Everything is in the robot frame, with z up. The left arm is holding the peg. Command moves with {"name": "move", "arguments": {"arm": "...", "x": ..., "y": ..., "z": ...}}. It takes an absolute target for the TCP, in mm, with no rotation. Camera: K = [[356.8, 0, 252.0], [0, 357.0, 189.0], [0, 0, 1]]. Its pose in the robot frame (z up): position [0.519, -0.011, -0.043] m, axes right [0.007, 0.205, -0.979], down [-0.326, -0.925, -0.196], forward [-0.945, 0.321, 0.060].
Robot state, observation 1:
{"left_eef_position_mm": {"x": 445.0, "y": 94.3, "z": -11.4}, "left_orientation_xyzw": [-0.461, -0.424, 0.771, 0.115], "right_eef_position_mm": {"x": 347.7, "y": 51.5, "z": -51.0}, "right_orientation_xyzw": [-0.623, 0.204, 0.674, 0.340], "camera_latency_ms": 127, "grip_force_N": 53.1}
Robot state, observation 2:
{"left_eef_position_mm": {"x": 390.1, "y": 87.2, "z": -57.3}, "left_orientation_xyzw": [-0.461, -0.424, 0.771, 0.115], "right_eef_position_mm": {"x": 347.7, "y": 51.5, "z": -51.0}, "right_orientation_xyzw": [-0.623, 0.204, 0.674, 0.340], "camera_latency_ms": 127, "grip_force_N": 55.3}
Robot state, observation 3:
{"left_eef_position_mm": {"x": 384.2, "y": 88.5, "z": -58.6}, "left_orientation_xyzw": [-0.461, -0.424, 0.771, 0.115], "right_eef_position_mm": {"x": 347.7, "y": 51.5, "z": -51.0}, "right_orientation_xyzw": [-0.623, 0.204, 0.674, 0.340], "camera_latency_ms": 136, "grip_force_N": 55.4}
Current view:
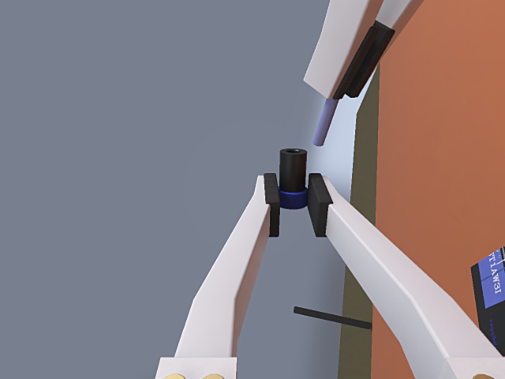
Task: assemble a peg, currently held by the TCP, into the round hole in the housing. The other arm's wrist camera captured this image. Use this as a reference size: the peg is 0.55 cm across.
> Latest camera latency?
136 ms
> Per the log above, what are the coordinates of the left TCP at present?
{"x": 384.2, "y": 88.5, "z": -58.6}
